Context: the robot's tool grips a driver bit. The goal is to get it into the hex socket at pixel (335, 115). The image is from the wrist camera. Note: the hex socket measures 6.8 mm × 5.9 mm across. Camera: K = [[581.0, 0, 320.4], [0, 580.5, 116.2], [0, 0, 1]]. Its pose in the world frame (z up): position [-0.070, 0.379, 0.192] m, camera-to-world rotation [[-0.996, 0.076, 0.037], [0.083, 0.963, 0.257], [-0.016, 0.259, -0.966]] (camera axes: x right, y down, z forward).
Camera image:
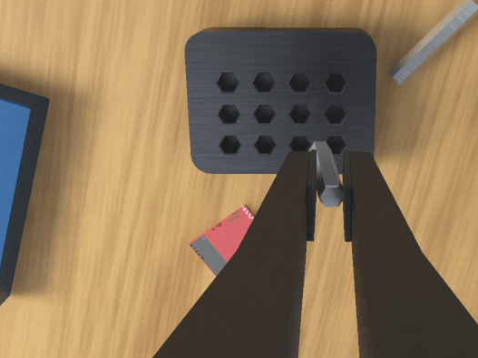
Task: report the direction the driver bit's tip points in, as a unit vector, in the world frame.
[0.10, -0.01, -1.00]

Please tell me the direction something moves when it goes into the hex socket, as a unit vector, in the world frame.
[0.00, 0.00, -1.00]

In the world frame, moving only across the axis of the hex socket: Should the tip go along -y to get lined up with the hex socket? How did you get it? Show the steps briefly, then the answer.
Move right ≈ 4.6 mm, along [-1.00, 0.09, 0.00]
Move farther from the camera ≈ -6.3 mm, along [0.09, 1.00, 0.00]
y: 4.6 × 0.09 + -6.3 × 1.0 = -5.9 mm
Final answer: yes

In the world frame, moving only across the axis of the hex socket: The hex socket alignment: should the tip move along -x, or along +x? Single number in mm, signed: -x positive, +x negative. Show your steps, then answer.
Move right ≈ 4.6 mm, along [-1.00, 0.09, 0.00]
Move farther from the camera ≈ -6.3 mm, along [0.09, 1.00, 0.00]
x: 4.6 × -1.0 + -6.3 × 0.09 = -5.2 mm
Final answer: 5.2

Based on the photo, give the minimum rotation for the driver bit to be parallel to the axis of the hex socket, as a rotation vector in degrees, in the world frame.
[1, 6, 0]

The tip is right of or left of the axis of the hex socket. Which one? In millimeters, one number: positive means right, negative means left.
-4.6

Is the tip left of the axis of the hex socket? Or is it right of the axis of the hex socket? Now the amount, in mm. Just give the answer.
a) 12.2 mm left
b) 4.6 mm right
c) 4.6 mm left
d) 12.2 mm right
c

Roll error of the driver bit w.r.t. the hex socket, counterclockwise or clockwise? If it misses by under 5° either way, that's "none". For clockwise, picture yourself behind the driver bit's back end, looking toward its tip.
none

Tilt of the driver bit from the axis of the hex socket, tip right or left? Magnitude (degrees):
left, 6°

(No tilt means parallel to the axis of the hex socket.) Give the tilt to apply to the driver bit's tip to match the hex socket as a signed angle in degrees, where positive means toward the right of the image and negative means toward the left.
+6°

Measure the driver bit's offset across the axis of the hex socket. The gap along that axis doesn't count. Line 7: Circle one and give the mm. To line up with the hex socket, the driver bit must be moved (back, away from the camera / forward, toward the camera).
Forward, toward the camera, 6.3 mm
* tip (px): x=319, y=150
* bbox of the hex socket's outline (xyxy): [325, 106, 345, 124]

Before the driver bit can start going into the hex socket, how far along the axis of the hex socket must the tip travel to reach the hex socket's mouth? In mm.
Hard to tell when looking along the axis: probably 7 to 26 mm. A side view would help.
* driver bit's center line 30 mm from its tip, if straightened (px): x=317, y=188
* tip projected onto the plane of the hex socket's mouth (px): x=320, y=133
